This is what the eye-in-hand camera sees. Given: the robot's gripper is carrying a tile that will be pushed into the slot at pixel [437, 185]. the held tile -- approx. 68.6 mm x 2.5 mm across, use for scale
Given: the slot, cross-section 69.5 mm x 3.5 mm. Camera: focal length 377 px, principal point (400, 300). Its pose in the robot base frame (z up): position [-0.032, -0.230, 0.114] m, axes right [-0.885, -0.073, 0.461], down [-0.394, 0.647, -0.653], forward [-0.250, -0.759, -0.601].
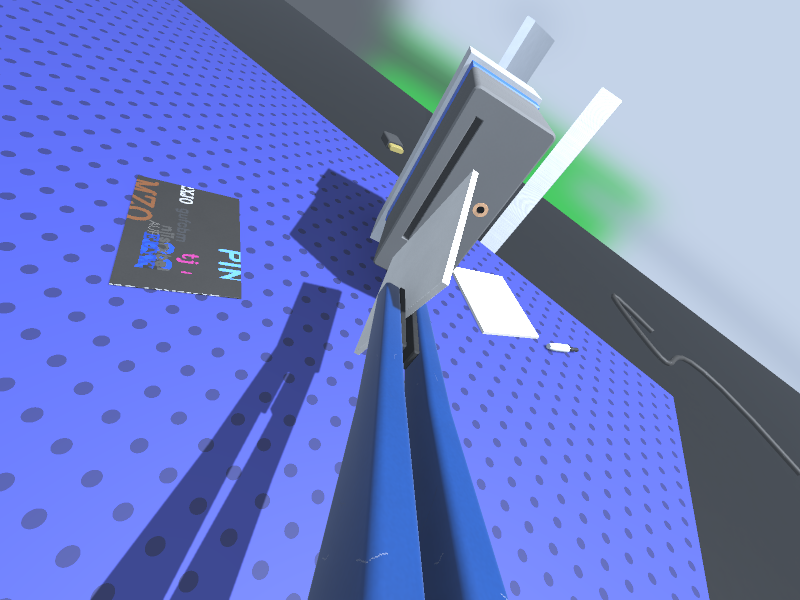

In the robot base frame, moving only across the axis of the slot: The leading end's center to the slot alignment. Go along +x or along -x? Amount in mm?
2.2 mm +x

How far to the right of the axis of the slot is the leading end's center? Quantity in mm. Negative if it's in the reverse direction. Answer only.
-1.9

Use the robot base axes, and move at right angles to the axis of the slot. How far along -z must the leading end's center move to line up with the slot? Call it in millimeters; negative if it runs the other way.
-9.5

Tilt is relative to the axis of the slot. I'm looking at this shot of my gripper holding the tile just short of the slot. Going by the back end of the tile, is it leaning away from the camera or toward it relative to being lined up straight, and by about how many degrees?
Away from the camera, 13°

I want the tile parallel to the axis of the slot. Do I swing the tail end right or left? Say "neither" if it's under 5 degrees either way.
right

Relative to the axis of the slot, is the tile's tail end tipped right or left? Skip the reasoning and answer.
left

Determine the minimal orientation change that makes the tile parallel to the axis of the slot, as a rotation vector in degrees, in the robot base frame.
[15, -1, 2]

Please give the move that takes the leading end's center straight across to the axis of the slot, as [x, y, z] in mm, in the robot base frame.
[2.2, -0.1, 9.5]

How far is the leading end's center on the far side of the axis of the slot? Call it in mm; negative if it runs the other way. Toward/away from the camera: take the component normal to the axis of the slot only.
9.6

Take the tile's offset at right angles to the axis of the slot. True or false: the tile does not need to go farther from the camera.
True

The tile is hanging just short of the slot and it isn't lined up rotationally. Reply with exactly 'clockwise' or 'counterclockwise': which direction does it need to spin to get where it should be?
counterclockwise

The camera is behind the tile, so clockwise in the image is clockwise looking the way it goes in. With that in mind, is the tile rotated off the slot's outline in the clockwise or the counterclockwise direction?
It's rotated off in the clockwise direction.
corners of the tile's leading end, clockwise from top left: (472, 170), (477, 173), (397, 259), (393, 256)
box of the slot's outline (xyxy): [402, 117, 482, 240]
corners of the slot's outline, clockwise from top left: (476, 117), (482, 121), (407, 240), (402, 237)
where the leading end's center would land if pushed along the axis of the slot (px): (431, 203)
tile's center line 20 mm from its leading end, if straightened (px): (426, 242)
